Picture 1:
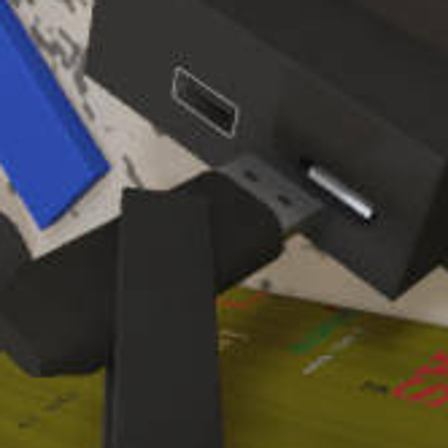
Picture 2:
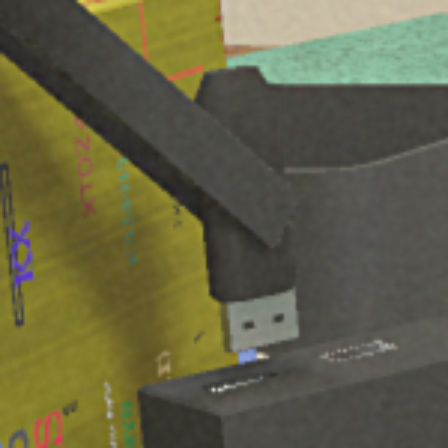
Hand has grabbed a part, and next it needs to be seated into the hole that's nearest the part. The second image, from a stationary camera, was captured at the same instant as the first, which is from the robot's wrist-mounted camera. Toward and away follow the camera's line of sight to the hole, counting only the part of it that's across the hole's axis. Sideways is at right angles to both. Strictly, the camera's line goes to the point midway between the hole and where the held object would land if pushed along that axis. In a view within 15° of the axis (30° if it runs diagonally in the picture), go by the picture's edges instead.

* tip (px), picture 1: (283, 189)
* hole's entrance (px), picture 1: (335, 195)
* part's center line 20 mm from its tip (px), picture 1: (184, 246)
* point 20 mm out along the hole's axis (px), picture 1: (242, 252)
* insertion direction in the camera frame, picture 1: [0.70, -0.35, 0.62]
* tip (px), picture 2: (258, 344)
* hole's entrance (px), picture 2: (237, 381)
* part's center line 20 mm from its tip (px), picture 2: (247, 230)
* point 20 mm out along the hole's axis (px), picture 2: (225, 266)
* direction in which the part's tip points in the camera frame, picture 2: [0.11, 0.99, 0.05]
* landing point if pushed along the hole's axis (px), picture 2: (261, 374)
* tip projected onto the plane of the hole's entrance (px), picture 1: (307, 175)
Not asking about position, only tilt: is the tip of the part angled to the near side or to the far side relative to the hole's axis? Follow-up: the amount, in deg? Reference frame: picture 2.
0 degrees
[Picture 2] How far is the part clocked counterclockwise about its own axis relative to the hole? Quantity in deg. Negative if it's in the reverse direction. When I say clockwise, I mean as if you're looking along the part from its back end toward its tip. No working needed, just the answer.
0
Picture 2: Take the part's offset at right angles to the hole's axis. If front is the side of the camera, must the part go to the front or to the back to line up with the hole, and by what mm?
To the front, 3 mm.
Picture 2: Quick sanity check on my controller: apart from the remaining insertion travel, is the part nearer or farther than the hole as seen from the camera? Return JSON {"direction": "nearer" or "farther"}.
{"direction": "farther"}
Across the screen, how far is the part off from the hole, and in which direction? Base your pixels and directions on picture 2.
4 mm to the right
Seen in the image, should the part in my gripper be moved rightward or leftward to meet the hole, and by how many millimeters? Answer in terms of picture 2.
Leftward, 4 mm
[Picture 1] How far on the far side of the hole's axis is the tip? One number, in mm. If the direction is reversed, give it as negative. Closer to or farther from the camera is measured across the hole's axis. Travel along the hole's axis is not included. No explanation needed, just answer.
3
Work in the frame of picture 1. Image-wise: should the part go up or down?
Down
